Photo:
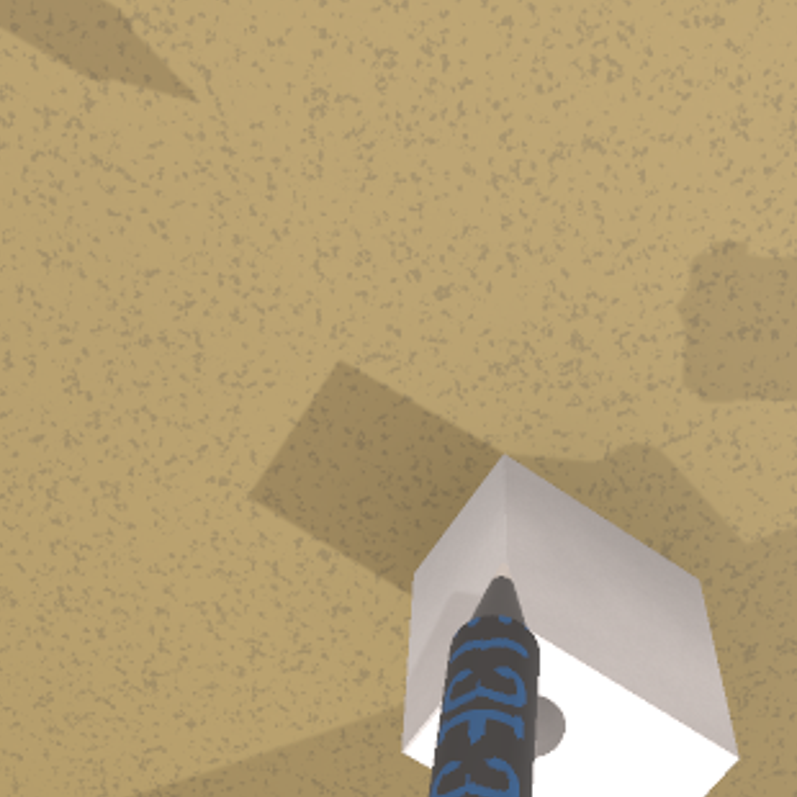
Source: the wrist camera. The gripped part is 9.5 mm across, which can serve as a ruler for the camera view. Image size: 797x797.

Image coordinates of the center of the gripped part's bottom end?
(503, 566)
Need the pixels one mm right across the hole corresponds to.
7.0
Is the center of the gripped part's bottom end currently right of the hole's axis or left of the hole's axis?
Left
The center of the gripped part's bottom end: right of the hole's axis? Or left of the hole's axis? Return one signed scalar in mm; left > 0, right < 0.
2
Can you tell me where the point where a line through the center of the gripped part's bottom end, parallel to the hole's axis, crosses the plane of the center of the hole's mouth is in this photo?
(500, 445)
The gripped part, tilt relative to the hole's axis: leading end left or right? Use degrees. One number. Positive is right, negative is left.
3
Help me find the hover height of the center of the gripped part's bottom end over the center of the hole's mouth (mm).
34 mm
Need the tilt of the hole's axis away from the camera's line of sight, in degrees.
33°
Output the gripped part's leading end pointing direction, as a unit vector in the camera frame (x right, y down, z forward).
[0.06, -0.56, 0.82]
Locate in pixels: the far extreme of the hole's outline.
(528, 759)
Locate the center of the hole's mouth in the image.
(527, 726)
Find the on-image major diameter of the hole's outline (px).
78 px
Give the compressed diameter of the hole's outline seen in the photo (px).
65 px
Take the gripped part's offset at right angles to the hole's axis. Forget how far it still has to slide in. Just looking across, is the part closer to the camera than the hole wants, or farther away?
closer
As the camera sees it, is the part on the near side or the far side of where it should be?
the near side
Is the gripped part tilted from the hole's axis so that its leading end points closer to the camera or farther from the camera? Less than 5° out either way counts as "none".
none
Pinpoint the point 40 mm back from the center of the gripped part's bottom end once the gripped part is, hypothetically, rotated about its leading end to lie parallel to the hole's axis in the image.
(508, 762)
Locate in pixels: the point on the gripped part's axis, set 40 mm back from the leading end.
(483, 762)
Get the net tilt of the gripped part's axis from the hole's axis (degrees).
3°
